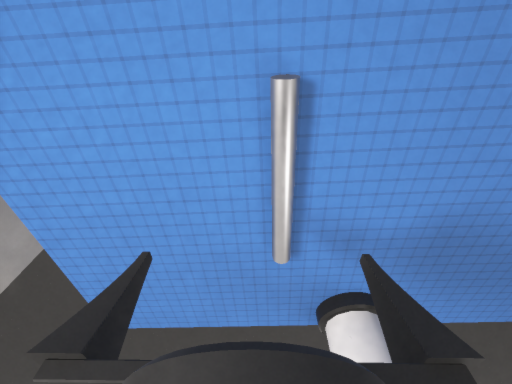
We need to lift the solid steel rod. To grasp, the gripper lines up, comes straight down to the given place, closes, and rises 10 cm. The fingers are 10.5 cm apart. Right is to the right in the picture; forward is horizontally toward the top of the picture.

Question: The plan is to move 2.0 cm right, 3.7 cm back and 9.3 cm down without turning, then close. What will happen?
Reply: It's held firmly, and lifts cleanly.

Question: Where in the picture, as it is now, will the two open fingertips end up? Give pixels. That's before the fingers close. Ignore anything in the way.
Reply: [220, 201] and [336, 202]

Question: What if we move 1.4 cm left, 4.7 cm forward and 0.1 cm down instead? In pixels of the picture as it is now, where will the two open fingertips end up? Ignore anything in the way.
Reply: [86, 173] and [354, 176]

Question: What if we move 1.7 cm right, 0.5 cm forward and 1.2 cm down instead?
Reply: [188, 230] and [386, 233]

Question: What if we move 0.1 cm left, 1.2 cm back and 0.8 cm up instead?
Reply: [148, 283] and [357, 286]

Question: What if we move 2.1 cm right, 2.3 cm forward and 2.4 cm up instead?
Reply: [167, 265] and [458, 268]

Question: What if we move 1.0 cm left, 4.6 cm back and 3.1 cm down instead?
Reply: [170, 263] and [315, 265]

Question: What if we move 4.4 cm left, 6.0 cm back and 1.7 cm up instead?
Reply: [91, 345] and [270, 347]

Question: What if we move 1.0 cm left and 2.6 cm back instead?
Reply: [144, 285] and [330, 288]

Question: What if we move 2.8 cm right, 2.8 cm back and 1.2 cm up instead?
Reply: [208, 309] and [408, 311]
